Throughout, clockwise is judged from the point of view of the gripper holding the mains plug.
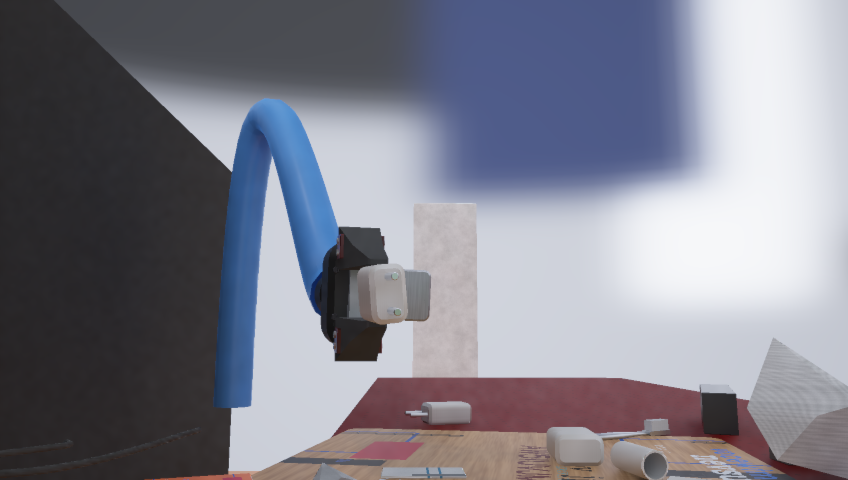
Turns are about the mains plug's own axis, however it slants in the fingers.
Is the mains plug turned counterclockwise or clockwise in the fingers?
clockwise
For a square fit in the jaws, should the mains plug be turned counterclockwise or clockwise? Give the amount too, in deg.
6 degrees counterclockwise
